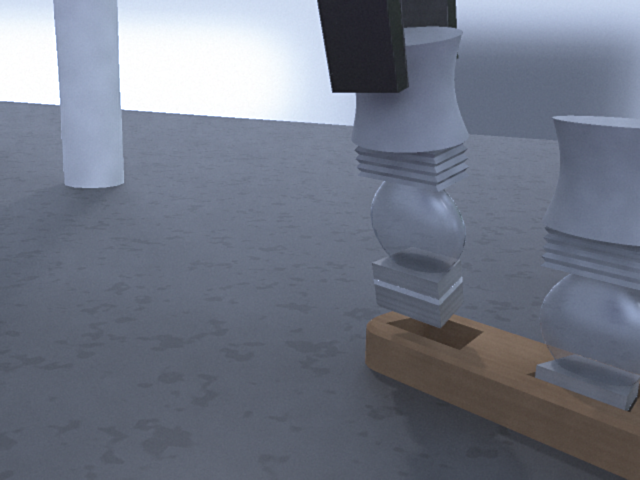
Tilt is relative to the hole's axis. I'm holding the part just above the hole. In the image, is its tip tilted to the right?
Yes

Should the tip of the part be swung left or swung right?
It should be swung left.

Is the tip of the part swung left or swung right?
It's swung right.

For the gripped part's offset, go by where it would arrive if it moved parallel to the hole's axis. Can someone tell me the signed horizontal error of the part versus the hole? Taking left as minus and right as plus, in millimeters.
-5.2 mm

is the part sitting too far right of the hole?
no

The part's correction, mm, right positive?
5.2 mm

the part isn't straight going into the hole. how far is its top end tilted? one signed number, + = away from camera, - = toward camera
-10°

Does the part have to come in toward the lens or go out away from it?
out

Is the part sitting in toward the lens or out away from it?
in
